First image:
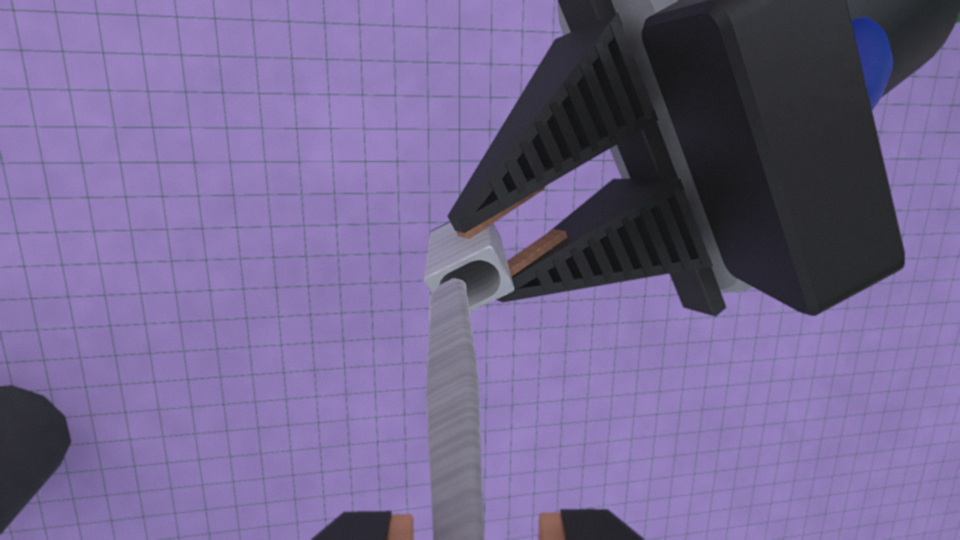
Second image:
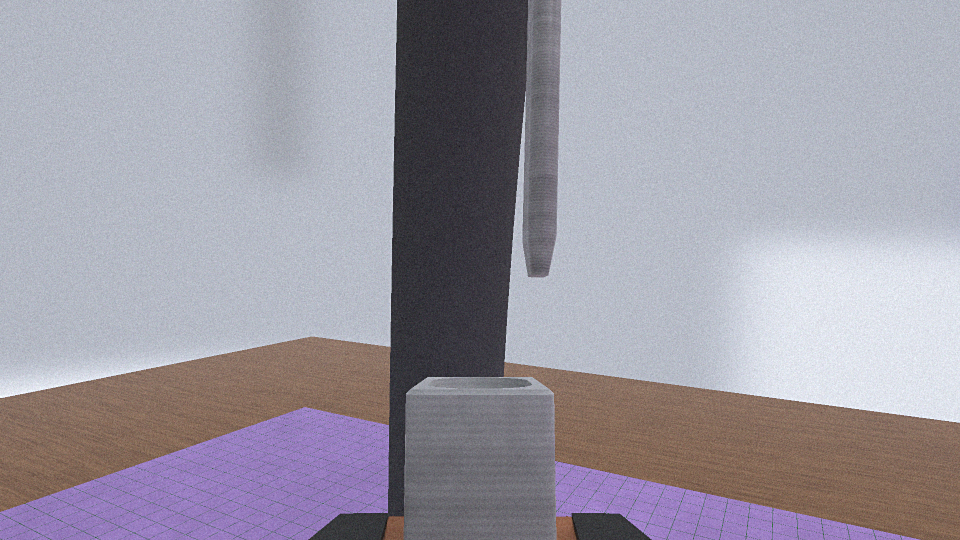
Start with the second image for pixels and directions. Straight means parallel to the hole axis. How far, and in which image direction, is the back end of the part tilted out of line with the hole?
1.9° to the right
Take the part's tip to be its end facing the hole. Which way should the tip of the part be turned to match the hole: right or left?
Right
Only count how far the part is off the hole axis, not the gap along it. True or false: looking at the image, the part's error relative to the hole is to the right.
True
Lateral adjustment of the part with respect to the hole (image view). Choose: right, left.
Left
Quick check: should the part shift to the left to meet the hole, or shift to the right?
It should shift to the left.
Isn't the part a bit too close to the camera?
No
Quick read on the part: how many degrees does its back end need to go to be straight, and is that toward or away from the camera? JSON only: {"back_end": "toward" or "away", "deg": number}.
{"back_end": "away", "deg": 2.5}
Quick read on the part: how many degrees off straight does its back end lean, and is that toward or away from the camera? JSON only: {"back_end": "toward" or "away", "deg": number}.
{"back_end": "toward", "deg": 2.5}
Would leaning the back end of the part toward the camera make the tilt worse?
Yes
